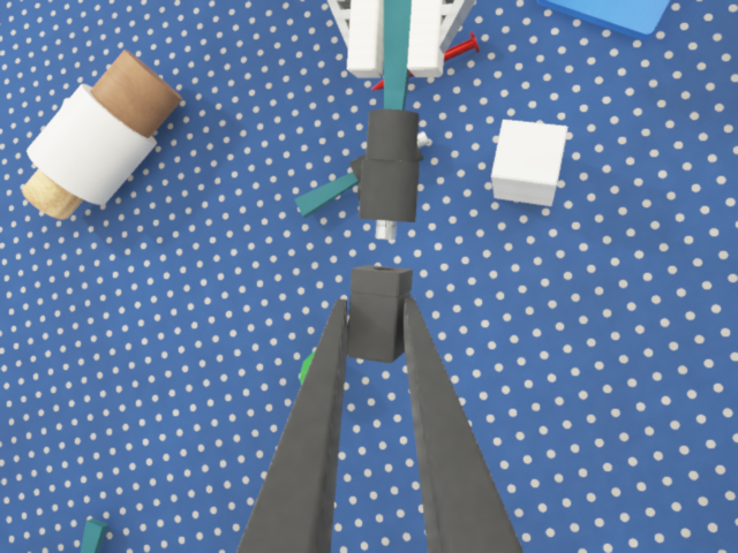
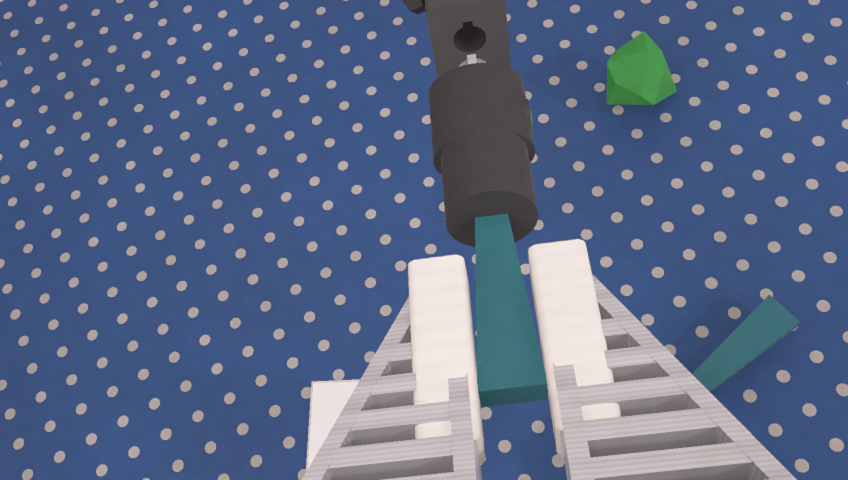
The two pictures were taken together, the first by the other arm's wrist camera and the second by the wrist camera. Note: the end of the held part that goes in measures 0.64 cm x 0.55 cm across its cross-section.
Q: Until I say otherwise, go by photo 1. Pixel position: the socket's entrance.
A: (383,268)

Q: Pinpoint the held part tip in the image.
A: (385,238)

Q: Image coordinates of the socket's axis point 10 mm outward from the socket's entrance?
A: (385,232)

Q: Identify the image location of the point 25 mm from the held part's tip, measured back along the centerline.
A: (391,144)

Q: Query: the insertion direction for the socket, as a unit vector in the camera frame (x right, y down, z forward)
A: [-0.06, 0.99, 0.11]

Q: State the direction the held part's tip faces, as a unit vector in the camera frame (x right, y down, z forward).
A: [-0.07, 0.99, 0.11]

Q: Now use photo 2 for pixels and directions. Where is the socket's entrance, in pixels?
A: (469,39)

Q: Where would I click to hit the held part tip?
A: (473,70)

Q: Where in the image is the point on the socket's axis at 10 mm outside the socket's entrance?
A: (474,77)

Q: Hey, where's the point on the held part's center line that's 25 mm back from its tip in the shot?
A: (486,179)

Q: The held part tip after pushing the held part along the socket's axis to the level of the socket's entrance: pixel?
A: (469,39)

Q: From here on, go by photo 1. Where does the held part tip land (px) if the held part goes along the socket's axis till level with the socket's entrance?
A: (383,268)

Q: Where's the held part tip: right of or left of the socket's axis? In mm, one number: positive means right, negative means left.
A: 0.0
